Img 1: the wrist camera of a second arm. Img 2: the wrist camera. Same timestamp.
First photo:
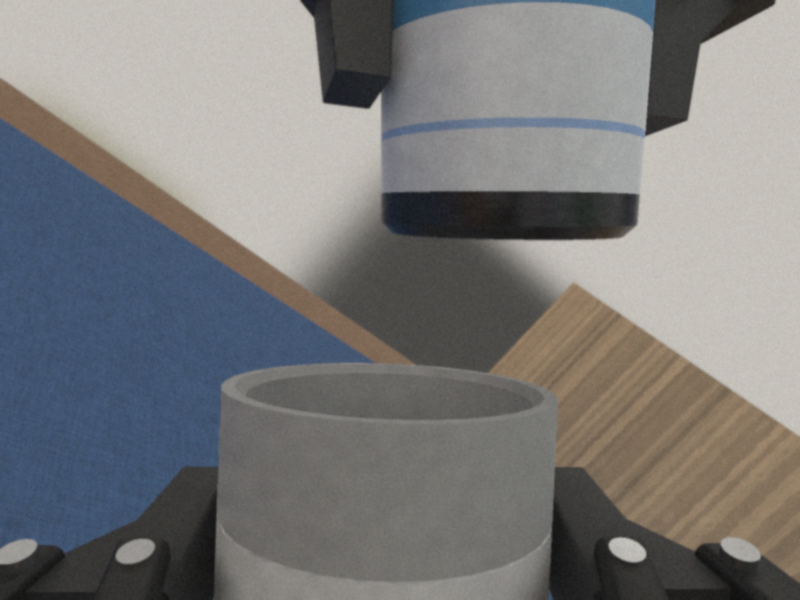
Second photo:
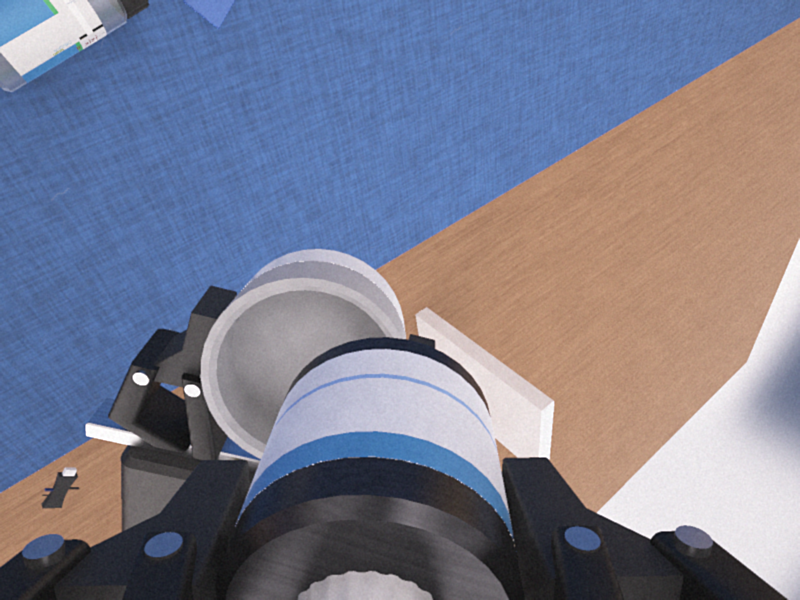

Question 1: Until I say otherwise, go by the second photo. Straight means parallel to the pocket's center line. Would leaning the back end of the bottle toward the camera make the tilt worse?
No
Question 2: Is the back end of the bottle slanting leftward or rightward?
It slants leftward.
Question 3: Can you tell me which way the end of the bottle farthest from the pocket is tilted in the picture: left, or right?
Left
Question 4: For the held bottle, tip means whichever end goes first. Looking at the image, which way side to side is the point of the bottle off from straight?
Right
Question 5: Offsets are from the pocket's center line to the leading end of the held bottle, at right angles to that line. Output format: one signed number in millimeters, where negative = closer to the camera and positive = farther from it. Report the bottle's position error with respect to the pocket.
-4
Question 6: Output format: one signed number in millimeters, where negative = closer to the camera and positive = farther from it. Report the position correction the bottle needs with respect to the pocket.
4
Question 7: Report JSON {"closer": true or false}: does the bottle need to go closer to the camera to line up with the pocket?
{"closer": false}
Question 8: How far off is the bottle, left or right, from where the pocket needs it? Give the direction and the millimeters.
20 mm right
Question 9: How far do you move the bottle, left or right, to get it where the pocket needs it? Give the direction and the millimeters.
20 mm left
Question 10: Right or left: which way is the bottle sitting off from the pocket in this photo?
right
